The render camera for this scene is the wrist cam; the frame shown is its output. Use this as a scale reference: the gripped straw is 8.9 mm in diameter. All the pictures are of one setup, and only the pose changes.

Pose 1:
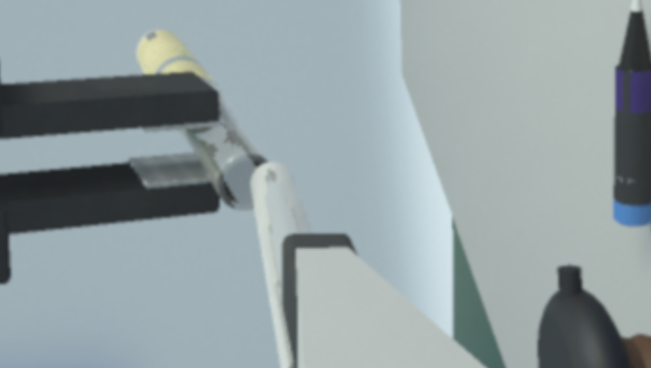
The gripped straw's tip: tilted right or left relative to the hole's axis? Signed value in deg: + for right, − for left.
+9.7
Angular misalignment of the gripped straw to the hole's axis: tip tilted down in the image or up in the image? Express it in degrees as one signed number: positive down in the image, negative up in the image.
+3.5
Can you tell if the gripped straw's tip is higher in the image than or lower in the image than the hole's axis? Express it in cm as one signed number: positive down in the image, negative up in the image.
-0.2
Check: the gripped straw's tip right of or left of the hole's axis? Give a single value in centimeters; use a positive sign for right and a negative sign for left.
+0.4
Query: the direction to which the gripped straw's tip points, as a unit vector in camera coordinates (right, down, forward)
[-0.01, -0.17, 0.99]
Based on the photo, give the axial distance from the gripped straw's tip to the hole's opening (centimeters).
0.8

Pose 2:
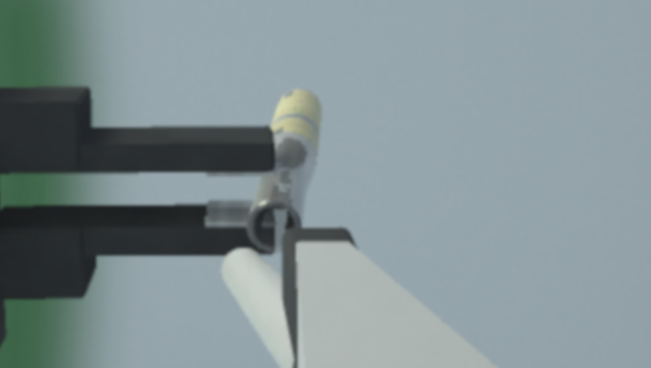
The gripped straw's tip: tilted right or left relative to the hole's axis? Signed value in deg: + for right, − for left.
-8.6
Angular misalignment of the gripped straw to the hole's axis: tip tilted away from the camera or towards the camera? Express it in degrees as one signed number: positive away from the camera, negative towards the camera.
+14.7
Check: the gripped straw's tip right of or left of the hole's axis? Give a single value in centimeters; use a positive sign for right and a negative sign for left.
-0.4
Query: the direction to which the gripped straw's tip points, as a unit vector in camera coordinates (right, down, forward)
[-0.08, 0.04, 1.00]
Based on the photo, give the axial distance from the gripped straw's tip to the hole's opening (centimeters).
3.0

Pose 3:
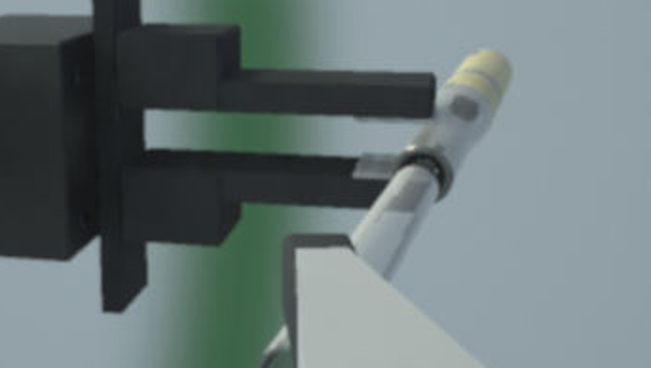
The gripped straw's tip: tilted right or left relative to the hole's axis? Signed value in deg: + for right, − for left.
0.0
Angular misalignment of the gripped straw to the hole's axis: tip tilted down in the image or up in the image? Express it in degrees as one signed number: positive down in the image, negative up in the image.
0.0
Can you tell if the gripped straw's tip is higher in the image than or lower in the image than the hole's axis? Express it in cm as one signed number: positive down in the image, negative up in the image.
0.0
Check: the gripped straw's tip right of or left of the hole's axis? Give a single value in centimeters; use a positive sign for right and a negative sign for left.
0.0
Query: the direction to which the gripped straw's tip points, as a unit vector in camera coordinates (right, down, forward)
[0.34, -0.16, 0.93]
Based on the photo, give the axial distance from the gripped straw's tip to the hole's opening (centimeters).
0.9

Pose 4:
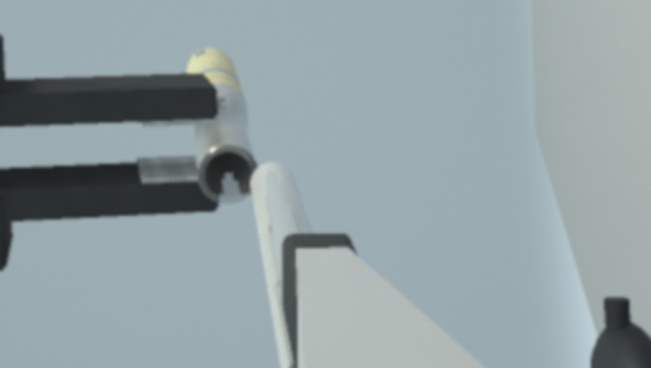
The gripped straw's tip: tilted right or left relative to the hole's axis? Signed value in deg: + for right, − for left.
+1.1
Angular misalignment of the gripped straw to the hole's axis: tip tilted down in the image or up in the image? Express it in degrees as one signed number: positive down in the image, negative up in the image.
0.0
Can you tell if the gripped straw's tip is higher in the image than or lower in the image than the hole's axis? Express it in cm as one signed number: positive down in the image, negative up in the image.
0.0
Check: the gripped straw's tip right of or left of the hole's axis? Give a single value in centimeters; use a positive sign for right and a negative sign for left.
+0.9
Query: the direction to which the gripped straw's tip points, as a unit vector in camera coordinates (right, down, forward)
[-0.01, -0.17, 0.99]
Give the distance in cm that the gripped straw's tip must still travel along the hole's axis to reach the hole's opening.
Can't tell exactly when looking along the axis: about 0.1 to 2.3 cm. A look from the side would help.

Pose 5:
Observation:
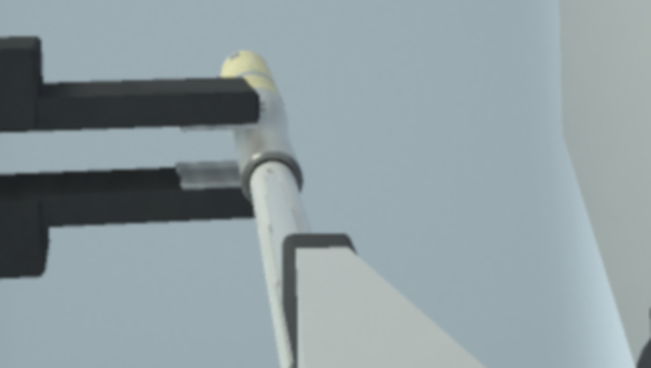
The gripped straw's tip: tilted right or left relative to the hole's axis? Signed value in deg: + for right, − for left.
0.0
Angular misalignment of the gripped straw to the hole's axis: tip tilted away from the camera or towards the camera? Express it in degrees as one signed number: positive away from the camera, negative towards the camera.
0.0
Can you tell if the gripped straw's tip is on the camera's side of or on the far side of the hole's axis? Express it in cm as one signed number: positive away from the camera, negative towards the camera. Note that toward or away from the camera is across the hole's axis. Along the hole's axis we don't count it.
0.0
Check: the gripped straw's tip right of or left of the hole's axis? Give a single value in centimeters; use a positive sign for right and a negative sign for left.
0.0
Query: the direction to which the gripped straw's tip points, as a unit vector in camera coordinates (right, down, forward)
[-0.01, -0.17, 0.99]
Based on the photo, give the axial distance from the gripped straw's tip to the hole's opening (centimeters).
0.2

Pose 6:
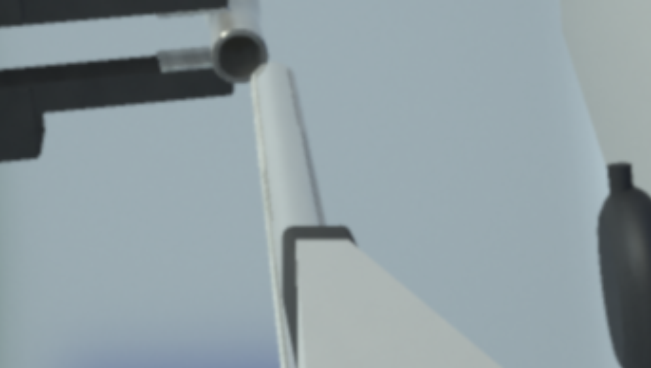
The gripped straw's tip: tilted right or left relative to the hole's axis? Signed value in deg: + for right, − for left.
-0.1
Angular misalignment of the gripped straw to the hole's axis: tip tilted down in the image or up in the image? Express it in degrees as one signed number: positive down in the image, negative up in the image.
-10.2
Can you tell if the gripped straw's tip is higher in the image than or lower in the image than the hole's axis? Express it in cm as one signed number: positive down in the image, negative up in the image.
-0.1
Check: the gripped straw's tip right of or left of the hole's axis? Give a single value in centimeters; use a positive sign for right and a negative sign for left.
+0.6
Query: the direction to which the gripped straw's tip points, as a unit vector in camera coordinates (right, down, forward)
[-0.01, -0.41, 0.91]
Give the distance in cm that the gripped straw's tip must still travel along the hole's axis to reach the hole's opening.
Can't tell exactly when looking along the axis: about 2.2 to 4.5 cm. A look from the side would help.

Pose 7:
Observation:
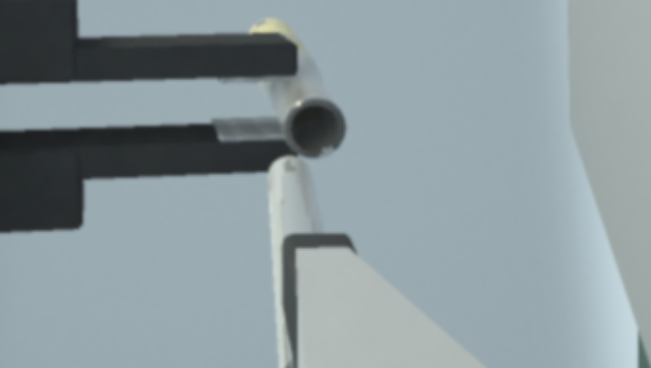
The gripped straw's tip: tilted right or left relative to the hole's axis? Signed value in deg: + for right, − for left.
+2.5
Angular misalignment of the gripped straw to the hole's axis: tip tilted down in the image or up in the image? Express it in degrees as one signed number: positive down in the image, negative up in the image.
-0.8
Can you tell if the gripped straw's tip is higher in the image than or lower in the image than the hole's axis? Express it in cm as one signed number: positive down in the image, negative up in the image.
+1.0
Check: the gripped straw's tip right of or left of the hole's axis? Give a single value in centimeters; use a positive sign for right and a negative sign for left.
-0.5
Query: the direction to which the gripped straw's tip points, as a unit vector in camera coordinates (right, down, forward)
[0.03, -0.18, 0.98]
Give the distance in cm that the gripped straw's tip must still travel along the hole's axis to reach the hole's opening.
Can't tell exactly when looking along the axis: about 0 to 1.9 cm. A look from the side would help.
